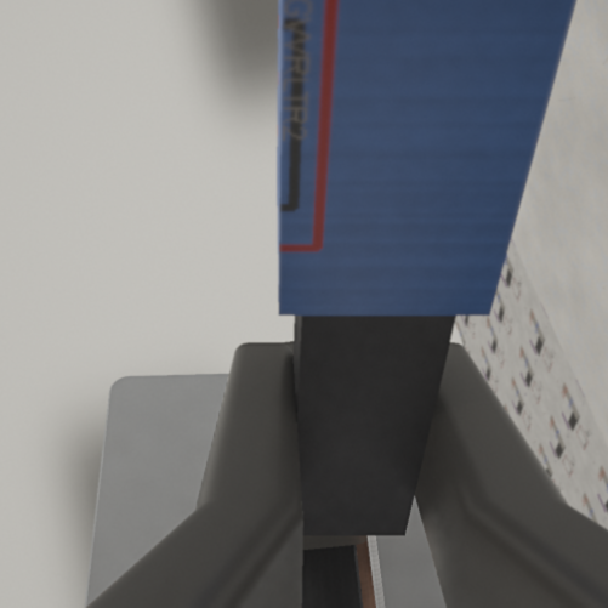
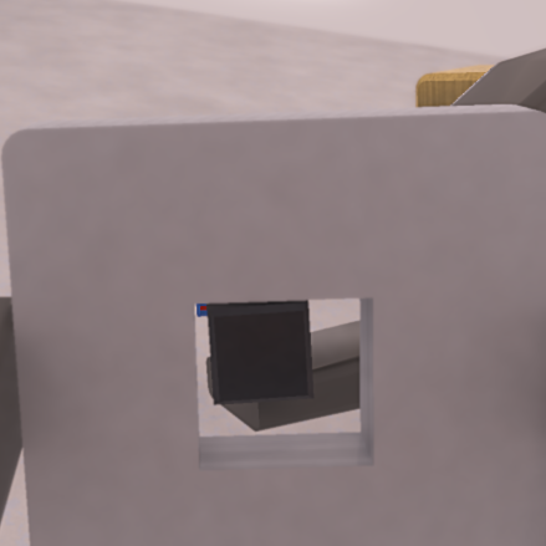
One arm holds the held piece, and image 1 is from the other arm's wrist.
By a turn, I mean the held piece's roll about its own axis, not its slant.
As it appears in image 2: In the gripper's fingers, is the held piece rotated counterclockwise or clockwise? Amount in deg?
0°
